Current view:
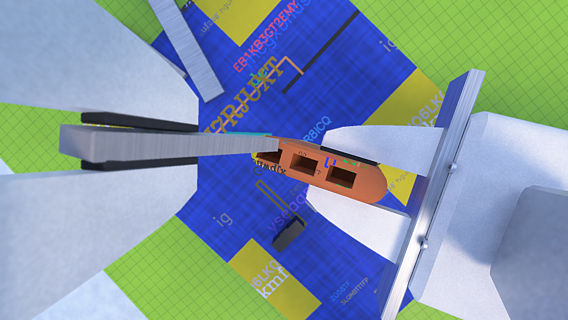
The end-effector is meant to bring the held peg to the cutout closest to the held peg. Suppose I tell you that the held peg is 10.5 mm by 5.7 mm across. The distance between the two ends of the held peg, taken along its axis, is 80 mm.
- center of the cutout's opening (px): (268, 153)
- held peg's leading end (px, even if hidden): (268, 143)
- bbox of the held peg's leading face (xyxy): [259, 136, 278, 150]
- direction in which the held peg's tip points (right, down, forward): [0.39, -0.04, 0.92]
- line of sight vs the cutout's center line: 21 degrees
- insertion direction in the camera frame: [0.30, -0.03, 0.95]
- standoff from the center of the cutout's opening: 0.7 mm
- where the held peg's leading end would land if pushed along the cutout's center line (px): (269, 143)
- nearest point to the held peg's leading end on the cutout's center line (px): (268, 153)
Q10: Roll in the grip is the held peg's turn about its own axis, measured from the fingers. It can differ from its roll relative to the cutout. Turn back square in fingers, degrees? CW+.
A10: -8°
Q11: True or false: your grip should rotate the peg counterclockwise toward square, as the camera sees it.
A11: True
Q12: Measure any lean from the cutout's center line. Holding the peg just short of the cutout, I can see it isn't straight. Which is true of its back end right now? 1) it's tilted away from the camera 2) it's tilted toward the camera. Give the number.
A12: 1
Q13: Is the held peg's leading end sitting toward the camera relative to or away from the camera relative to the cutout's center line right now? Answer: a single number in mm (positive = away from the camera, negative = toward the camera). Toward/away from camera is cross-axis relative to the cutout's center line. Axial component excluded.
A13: -0.3
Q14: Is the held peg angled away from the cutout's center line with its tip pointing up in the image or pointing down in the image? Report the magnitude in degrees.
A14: up, 1 degree
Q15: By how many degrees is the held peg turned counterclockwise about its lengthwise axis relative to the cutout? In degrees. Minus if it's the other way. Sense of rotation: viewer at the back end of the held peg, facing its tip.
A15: +8
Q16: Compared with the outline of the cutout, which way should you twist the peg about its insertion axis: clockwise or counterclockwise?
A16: Twist it clockwise.
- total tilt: 6 degrees
